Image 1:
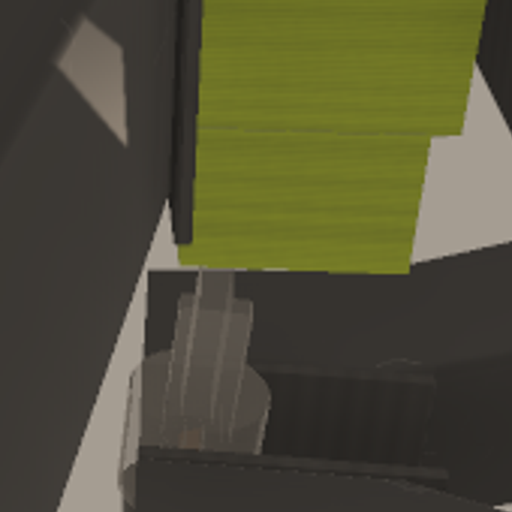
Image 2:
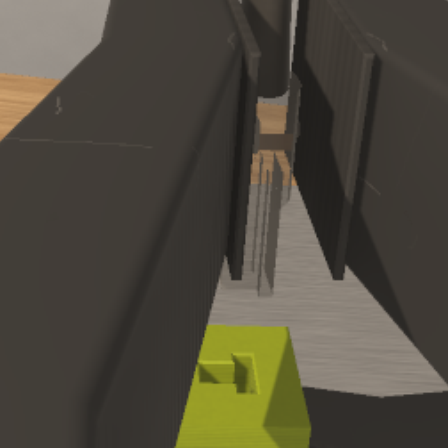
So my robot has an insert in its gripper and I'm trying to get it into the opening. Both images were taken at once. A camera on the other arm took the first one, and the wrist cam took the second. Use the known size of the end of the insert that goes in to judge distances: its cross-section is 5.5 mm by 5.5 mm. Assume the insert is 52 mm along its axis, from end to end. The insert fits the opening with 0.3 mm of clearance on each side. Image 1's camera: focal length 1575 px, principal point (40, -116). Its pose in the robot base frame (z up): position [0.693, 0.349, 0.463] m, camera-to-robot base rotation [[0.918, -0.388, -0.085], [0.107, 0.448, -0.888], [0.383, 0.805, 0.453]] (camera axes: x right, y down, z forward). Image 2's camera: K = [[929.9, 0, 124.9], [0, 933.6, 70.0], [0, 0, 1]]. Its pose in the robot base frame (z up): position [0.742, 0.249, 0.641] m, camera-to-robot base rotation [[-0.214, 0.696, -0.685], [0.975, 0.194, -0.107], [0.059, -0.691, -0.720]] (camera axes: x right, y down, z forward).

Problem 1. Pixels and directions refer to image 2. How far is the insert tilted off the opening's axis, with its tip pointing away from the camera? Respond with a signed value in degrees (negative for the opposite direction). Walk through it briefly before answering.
If it were straight, the insert would be seen about 54° from end-on
It's seen about 57° from end-on
Its rear end leans 57 - 54 = 3° further from the camera, so its tip points nearer to the camera
So: -3

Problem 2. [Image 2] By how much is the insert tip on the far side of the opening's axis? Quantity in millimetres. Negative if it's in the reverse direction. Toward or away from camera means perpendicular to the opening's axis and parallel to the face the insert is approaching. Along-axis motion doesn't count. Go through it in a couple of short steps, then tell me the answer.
Image 2: tip at (243, 283), opening at (227, 372)
Image 1: tip at (217, 284), opening at (284, 189)
Let g be the gap along the axis, d the offset away from image 2's camera, and s the offset to the right in image 2
s ≈ 1.0 mm
In image 2 it looks 9.8 mm out along the axis: 0.75 g + 0.66 d = 9.8
In image 1 it looks -4.4 mm across the axis (right is positive): -0.96 d + 0.29 s = -4.4
Solving: g = 8.8 mm, d = 4.9 mm
So: +4.9
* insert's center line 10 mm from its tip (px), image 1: (202, 370)
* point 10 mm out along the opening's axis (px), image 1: (275, 282)
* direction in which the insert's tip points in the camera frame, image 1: [0.05, -0.83, -0.55]
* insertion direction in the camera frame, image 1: [-0.01, -0.84, -0.55]
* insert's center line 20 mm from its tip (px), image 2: (256, 123)
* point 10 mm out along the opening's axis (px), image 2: (233, 300)
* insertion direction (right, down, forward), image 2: [-0.02, 0.91, 0.41]
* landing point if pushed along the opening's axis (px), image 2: (238, 344)
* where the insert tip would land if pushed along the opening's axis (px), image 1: (223, 203)
